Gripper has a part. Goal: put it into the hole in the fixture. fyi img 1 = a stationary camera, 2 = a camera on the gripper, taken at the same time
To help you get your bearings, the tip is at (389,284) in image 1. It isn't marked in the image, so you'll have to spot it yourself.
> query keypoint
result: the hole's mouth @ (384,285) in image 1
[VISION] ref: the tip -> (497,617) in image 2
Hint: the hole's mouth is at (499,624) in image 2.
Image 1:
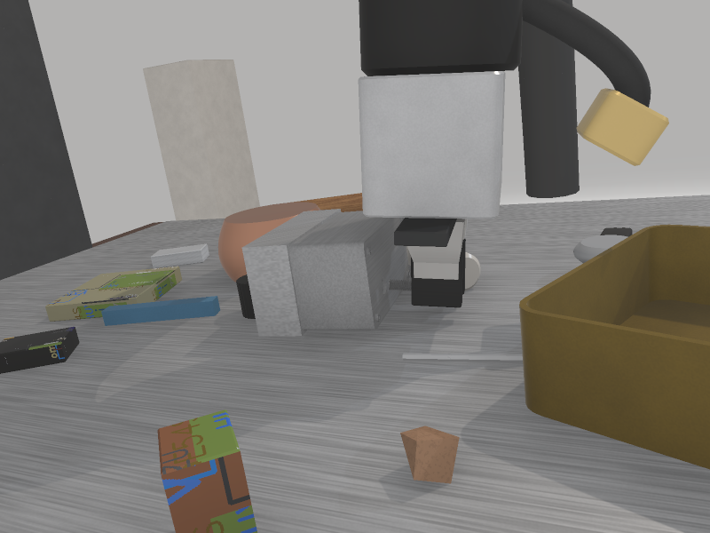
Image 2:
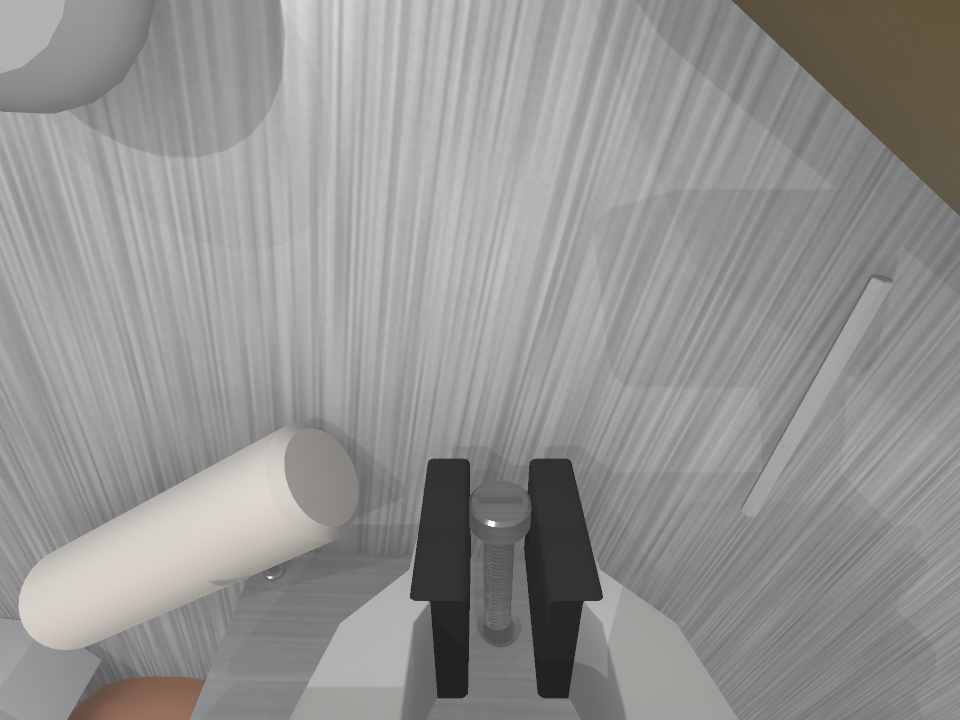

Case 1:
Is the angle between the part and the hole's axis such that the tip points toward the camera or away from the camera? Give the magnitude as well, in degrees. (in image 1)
Toward, 5°

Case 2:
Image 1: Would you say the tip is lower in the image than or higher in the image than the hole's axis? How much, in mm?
Higher, 0.2 mm

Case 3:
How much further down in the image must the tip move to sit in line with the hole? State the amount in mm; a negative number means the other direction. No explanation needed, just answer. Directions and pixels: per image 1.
0.2

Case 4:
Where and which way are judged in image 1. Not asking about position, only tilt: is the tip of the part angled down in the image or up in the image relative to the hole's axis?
Up

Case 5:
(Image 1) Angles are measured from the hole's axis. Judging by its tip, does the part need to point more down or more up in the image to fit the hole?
down

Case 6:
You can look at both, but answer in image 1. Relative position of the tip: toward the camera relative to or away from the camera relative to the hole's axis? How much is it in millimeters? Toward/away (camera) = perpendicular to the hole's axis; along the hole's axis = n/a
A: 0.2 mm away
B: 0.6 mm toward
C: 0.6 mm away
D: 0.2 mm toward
C

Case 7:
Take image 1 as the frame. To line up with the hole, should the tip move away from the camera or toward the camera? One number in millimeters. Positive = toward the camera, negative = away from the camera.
0.6
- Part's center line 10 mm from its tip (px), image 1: (408,285)
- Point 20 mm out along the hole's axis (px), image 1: (421,284)
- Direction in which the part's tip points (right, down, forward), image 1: [-0.97, -0.04, 0.24]
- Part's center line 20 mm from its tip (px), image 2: (498,552)
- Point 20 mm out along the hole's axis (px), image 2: (507,570)
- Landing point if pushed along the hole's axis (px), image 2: (496,624)
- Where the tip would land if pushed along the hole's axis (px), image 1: (384,284)

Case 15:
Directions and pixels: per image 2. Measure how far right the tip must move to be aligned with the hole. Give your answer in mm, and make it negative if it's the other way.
0.7
